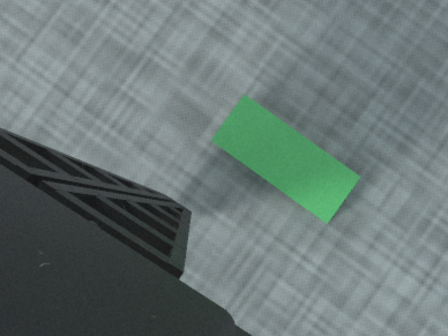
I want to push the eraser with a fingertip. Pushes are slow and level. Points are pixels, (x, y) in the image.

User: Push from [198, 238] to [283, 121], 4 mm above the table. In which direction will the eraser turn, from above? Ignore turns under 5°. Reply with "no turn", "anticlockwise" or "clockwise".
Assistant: clockwise
